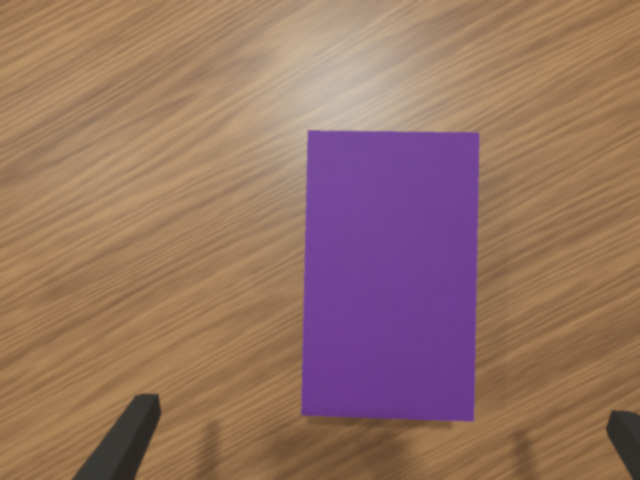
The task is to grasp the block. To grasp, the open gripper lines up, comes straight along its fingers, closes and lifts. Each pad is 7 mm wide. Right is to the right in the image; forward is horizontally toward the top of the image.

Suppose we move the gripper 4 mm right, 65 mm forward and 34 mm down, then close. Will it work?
No.
